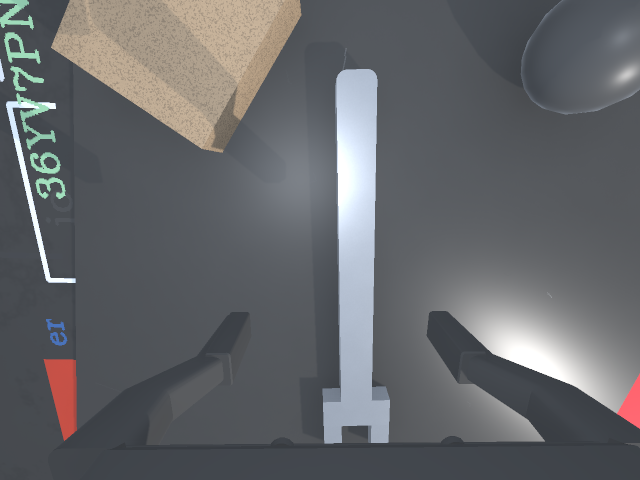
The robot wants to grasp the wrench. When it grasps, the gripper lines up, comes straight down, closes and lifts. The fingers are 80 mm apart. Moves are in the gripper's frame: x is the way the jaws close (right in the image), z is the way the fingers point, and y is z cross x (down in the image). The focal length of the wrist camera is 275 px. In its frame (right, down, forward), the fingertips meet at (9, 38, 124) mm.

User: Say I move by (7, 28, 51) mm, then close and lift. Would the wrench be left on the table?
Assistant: No.

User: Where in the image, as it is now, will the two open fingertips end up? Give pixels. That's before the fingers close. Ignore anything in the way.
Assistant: (281, 321) and (403, 320)

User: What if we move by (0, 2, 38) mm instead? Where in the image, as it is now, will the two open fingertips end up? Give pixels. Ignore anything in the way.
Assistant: (266, 292) and (402, 292)

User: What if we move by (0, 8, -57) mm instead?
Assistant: (200, 473) and (509, 470)
